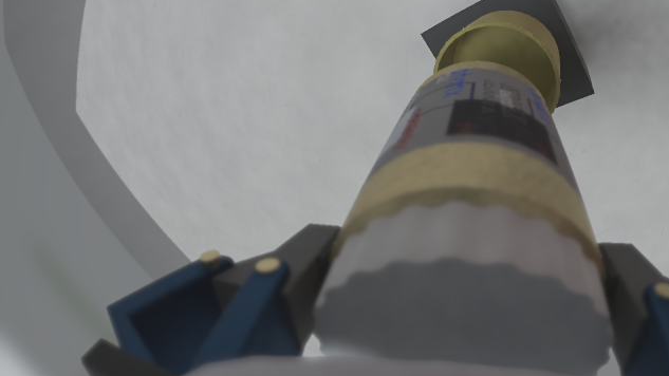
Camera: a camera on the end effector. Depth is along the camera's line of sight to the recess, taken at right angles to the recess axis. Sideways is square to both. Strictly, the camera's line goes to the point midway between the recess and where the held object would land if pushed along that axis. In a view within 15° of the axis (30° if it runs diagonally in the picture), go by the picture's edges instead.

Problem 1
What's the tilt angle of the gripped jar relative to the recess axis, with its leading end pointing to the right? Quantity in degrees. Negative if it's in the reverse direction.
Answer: -8.3
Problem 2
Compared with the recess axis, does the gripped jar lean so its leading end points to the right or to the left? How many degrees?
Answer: Left, 8.3 deg
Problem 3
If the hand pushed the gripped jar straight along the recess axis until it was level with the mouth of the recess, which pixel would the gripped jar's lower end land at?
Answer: (494, 96)
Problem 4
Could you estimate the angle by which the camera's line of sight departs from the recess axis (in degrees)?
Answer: 20.3 deg
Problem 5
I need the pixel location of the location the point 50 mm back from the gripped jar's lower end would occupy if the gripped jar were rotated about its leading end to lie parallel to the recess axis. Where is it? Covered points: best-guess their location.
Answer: (443, 206)
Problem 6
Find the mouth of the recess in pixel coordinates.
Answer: (495, 85)
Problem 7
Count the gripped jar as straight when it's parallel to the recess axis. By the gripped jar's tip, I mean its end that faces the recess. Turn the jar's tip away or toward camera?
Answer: toward
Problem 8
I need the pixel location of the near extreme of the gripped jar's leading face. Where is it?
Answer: (506, 70)
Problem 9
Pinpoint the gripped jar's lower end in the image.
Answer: (478, 131)
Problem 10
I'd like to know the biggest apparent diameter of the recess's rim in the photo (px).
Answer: 121 px
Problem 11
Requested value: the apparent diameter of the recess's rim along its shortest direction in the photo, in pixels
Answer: 111 px
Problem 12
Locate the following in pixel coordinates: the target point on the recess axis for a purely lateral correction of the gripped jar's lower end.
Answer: (478, 117)
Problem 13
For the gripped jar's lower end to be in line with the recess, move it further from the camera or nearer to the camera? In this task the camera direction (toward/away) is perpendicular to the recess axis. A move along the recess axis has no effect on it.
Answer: Nearer
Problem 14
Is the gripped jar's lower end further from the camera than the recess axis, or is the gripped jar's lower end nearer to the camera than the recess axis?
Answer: Further
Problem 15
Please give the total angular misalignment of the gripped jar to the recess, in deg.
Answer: 9.7 deg
